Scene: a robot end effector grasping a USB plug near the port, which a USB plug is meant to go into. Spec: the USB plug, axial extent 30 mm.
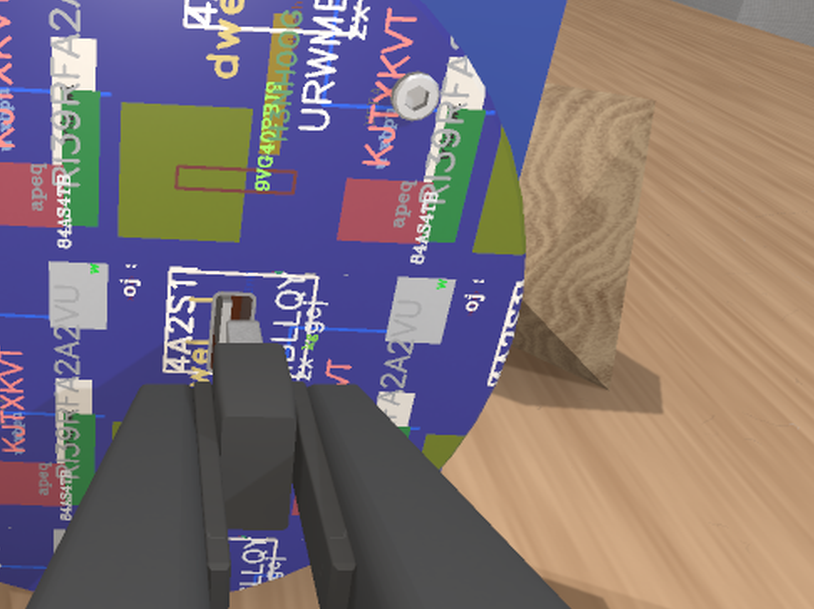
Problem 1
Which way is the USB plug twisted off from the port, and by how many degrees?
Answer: Counterclockwise, 3°

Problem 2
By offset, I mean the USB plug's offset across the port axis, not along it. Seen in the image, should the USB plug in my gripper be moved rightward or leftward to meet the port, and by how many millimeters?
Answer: Leftward, 0.9 mm

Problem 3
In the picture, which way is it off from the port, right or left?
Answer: right

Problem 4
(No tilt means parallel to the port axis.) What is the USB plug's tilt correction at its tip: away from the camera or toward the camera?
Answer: The tip needs 5° toward the camera.

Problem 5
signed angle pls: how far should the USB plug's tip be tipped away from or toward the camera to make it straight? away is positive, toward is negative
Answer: -5°

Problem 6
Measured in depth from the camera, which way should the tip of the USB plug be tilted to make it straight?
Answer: Toward the camera
